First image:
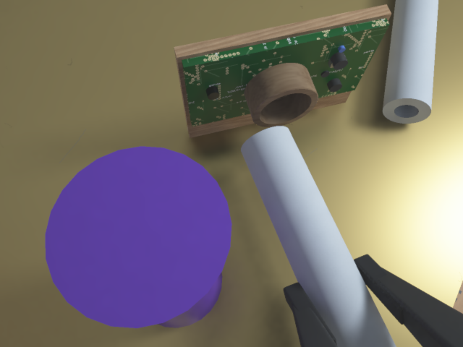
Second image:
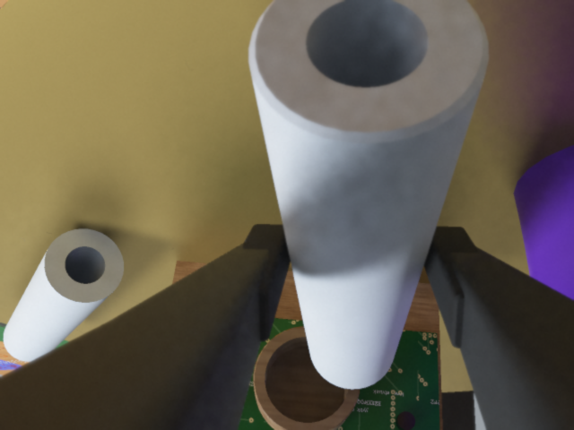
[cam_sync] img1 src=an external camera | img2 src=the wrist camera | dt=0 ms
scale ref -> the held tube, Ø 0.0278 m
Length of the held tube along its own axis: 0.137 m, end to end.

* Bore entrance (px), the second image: [306, 378]
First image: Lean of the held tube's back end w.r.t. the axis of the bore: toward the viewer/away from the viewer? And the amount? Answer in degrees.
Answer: 1 deg away
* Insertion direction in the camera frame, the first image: [-0.26, -0.89, 0.36]
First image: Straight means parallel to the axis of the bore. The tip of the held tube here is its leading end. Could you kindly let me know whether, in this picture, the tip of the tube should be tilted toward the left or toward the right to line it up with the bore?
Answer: The tip should be tilted toward the right.
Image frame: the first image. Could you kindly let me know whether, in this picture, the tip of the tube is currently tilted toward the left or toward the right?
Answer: The tip is tilted toward the left.
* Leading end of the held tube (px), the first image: [265, 141]
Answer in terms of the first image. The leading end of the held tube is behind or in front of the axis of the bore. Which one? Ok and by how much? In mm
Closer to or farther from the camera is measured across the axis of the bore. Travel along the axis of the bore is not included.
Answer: 5.7 mm behind
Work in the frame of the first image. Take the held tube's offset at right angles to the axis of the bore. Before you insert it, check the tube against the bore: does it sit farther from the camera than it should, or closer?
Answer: Farther
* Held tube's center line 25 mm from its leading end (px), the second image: [352, 322]
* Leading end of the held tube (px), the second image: [351, 345]
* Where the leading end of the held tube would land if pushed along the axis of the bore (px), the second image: [348, 353]
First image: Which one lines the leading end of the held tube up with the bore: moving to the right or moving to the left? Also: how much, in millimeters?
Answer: 15.6 mm right
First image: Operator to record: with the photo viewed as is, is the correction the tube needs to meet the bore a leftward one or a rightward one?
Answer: Rightward
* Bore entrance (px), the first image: [285, 109]
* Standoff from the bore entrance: 10.5 mm
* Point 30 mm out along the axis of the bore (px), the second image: [311, 357]
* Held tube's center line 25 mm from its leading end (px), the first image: [284, 181]
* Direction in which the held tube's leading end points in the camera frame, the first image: [-0.36, -0.87, 0.35]
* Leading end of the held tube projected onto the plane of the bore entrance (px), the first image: [259, 124]
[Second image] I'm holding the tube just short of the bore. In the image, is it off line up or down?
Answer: up
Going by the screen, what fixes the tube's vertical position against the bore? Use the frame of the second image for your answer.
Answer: Bring it lower
